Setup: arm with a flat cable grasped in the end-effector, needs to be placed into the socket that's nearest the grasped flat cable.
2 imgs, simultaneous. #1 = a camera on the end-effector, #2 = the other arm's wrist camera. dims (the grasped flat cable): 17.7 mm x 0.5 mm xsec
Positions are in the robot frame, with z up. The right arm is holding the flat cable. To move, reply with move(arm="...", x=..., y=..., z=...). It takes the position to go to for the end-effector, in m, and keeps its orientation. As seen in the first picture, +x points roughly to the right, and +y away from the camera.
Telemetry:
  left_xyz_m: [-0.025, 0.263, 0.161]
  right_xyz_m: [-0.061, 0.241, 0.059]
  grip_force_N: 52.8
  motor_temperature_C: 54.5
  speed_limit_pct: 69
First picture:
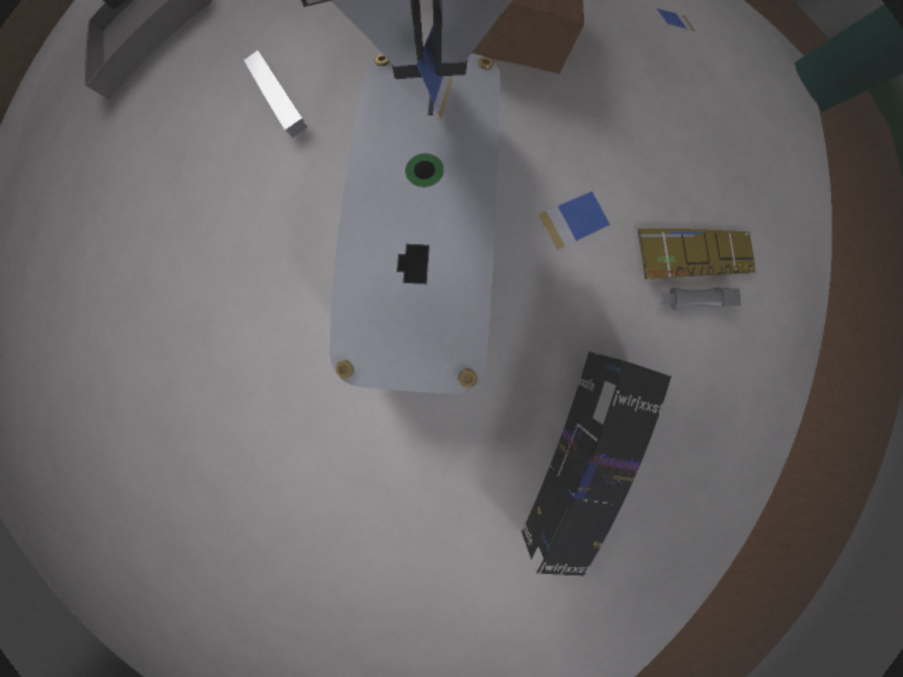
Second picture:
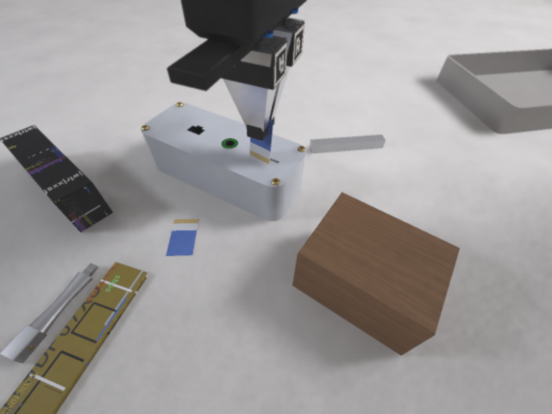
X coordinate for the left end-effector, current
-0.025
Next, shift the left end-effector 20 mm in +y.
move(arm="left", x=-0.025, y=0.283, z=0.161)
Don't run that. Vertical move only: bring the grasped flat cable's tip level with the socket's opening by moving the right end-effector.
move(arm="right", x=-0.061, y=0.241, z=0.058)
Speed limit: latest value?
69%
